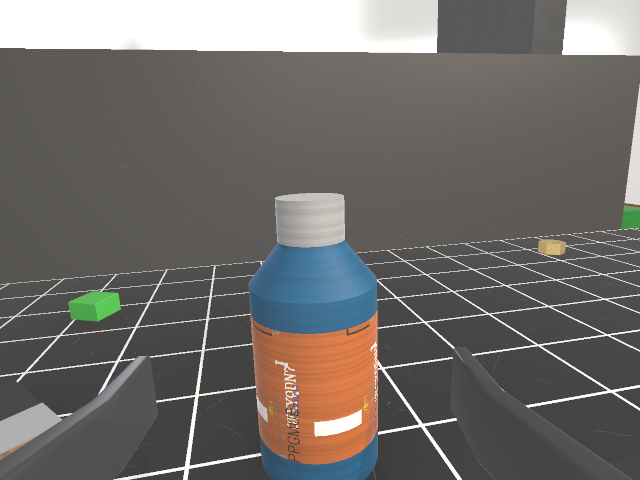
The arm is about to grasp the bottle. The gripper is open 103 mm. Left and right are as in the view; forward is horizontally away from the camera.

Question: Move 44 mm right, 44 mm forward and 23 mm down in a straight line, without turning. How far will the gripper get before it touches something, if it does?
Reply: About 46 mm
